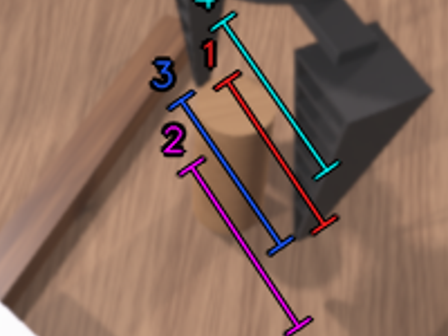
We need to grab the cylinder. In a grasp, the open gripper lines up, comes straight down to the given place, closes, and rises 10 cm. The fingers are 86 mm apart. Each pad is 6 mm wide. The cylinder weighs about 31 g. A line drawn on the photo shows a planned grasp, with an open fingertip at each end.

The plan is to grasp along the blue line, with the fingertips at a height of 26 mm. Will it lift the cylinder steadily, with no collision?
Yes.
